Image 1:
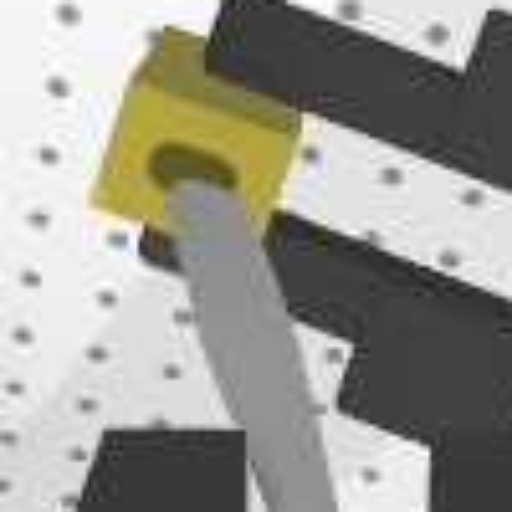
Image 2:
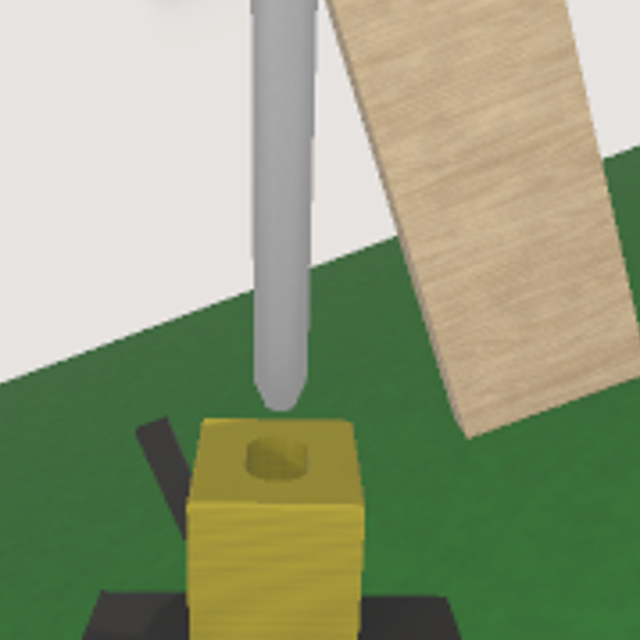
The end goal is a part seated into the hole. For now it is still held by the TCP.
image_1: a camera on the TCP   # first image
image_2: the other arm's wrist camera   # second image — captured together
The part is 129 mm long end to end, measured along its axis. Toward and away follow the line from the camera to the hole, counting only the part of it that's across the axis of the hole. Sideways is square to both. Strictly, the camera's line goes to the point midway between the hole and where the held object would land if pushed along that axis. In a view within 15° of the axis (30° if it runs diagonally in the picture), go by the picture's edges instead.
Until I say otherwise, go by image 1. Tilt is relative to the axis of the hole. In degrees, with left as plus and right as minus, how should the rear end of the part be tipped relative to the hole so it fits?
+12°

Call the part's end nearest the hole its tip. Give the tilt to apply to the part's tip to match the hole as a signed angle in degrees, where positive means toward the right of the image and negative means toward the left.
+12°

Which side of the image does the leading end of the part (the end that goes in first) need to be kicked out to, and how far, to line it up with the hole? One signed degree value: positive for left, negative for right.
-12°

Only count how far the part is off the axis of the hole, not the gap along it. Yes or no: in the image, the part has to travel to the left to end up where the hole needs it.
Yes

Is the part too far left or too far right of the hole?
right
